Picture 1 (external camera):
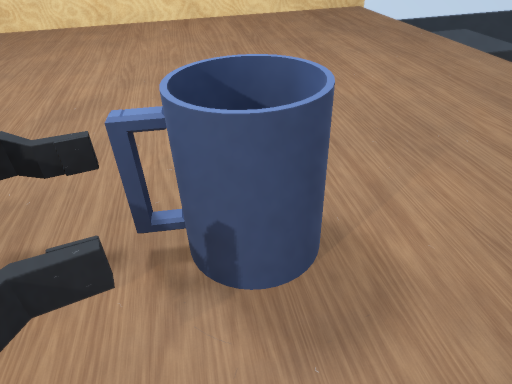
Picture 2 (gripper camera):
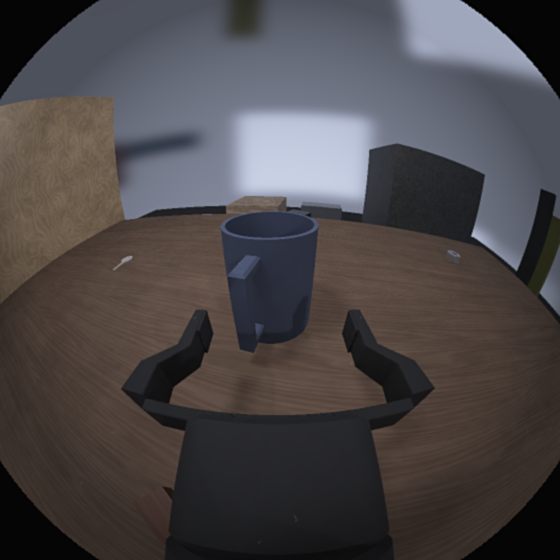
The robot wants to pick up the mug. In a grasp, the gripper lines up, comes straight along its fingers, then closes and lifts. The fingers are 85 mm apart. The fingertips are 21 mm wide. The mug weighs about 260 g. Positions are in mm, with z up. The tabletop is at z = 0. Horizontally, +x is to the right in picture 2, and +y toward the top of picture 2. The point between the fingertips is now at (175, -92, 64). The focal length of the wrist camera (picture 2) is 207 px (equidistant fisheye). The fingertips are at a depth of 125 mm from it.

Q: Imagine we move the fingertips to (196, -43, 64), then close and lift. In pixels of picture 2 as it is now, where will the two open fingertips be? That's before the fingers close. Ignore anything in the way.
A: (251, 280) and (353, 280)

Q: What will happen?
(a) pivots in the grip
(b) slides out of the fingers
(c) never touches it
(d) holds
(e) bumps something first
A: e
